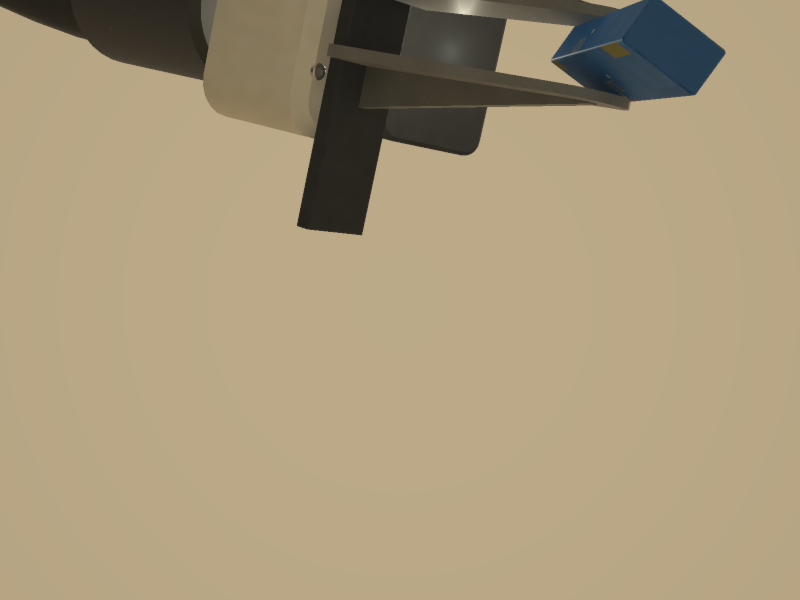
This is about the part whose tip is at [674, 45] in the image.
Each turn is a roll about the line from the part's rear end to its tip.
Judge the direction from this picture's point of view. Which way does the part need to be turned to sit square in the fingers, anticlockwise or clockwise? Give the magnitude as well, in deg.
24° anticlockwise
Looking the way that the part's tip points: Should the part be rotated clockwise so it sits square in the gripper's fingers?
yes
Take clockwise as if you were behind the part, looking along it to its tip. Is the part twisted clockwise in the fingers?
no
